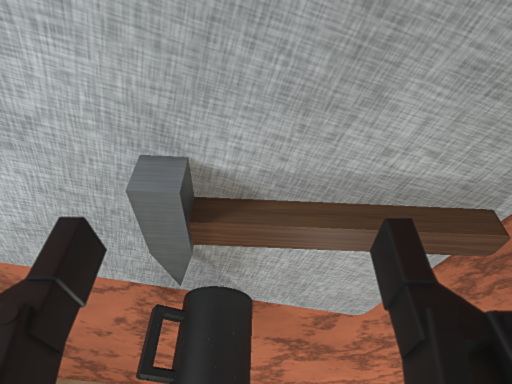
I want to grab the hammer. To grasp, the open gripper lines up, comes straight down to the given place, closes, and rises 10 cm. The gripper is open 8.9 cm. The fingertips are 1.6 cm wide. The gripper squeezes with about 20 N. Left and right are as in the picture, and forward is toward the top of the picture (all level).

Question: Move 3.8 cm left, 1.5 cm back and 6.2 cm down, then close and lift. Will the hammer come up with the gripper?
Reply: No

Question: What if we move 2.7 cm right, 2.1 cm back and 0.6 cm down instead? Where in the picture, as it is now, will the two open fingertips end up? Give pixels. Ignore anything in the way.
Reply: (193, 253) and (429, 254)

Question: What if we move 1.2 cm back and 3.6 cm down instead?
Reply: (137, 179) and (348, 179)

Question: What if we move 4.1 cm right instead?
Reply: (225, 236) and (508, 237)

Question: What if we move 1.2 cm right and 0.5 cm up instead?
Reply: (129, 249) and (419, 250)

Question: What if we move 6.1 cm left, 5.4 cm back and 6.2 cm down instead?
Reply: (64, 197) and (217, 197)

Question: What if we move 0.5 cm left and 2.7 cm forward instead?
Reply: (42, 174) and (387, 173)
